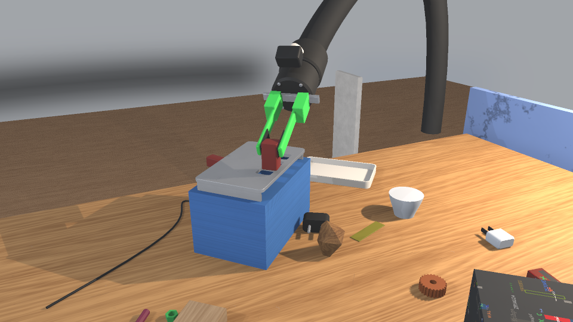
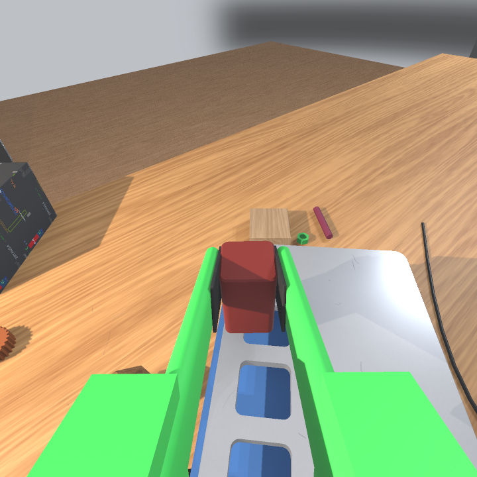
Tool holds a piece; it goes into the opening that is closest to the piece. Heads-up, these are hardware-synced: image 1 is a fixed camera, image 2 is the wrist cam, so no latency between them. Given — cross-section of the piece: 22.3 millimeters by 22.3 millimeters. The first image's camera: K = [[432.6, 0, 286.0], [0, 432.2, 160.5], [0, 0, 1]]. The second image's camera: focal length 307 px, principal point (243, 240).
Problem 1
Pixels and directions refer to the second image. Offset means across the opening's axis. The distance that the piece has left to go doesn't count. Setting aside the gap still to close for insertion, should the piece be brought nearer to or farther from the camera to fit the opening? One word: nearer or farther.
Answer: nearer
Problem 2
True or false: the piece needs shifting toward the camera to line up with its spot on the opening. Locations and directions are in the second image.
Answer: True
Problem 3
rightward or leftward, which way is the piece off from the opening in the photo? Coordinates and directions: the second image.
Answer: leftward
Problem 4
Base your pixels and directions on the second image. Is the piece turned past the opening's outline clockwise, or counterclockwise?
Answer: counterclockwise
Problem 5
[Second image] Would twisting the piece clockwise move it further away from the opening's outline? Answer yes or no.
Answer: No
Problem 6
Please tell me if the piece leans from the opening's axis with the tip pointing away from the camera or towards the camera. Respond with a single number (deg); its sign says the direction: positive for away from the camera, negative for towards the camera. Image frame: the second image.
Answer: 0
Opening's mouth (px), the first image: (265, 171)
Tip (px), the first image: (271, 167)
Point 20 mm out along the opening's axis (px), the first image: (265, 157)
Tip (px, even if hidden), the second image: (248, 313)
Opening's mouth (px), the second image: (267, 324)
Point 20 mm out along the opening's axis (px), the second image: (268, 299)
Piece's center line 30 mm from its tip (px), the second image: (248, 272)
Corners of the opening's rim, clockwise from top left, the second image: (247, 303), (290, 306), (290, 347), (242, 343)
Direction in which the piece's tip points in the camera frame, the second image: [0.02, 0.73, 0.68]
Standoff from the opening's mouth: 7.6 mm
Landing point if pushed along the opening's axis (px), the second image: (249, 321)
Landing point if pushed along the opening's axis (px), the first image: (271, 172)
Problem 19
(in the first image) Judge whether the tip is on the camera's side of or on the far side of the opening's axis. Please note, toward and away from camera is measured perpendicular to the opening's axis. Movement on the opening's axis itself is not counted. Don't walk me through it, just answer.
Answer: Camera's side
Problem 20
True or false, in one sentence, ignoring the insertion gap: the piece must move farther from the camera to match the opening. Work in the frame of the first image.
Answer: True, it must move farther from the camera.
